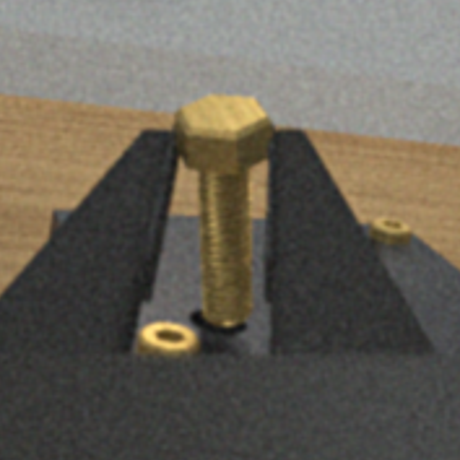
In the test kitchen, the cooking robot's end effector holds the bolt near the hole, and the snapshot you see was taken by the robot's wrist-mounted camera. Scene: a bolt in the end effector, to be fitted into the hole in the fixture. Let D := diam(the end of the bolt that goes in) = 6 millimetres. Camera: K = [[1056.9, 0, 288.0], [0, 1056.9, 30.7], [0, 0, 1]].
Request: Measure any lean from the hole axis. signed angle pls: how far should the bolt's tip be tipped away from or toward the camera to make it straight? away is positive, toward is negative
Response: -14°
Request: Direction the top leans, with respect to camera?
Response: Toward the camera.
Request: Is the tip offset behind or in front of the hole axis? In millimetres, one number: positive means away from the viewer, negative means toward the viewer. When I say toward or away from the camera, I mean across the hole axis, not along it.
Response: -1
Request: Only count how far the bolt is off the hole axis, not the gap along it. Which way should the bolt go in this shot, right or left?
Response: It should go left.
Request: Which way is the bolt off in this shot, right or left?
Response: It's off to the right.
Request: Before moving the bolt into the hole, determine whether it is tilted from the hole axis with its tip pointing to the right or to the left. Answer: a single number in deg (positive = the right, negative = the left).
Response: 10
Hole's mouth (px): (218, 321)
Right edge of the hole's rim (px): (247, 326)
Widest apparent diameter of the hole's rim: 60 px
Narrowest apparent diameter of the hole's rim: 25 px
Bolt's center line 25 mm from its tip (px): (222, 115)
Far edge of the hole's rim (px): (220, 309)
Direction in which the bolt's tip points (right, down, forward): [0.00, 0.93, 0.37]
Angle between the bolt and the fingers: 90°
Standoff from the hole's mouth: 2 mm
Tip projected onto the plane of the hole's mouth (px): (224, 327)
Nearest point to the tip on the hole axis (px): (221, 305)
